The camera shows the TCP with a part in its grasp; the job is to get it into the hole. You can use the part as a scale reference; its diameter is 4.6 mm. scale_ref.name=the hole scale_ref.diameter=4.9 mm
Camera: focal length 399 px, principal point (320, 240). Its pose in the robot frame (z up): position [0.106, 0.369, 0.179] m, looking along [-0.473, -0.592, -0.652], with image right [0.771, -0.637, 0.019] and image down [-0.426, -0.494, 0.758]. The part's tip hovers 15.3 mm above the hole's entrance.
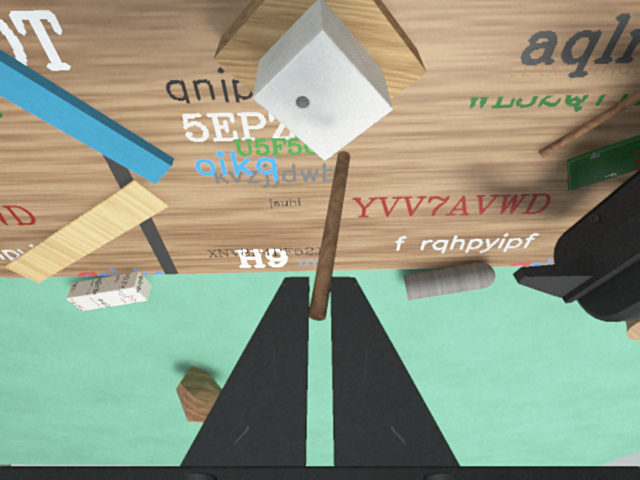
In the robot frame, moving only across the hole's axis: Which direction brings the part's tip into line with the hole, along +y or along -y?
+y
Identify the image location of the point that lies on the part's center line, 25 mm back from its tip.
(335, 207)
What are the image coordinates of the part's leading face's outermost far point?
(343, 161)
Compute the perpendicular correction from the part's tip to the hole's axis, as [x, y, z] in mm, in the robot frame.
[-3.5, 18.1, 0.0]
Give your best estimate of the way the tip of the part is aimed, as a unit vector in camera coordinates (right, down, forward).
[0.14, -0.77, 0.62]
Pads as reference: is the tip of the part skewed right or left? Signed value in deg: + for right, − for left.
+8
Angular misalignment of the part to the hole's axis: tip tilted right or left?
right
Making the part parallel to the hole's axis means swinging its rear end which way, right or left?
right
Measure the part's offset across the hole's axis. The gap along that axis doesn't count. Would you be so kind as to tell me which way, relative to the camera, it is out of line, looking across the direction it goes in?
Away from the camera
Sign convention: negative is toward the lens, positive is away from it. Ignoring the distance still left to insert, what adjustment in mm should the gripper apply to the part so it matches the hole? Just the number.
-12.3
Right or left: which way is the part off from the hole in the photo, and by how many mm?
Right, 13.8 mm
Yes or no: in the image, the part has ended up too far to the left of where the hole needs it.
No
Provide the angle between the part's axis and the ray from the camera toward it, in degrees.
39
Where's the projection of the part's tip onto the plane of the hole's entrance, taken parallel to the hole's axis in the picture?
(341, 131)
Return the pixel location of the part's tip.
(343, 156)
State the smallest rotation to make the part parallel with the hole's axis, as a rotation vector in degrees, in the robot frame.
[5, 8, 0]
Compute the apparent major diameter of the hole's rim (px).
14
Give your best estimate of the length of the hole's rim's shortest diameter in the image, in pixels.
12
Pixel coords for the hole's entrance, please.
(302, 103)
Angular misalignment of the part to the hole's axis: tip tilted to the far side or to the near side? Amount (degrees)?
1 degree to the near side
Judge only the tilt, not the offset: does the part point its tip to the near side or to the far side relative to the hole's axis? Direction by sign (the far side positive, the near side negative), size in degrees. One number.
-1
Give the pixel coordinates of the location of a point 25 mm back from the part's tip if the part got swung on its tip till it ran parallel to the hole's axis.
(348, 206)
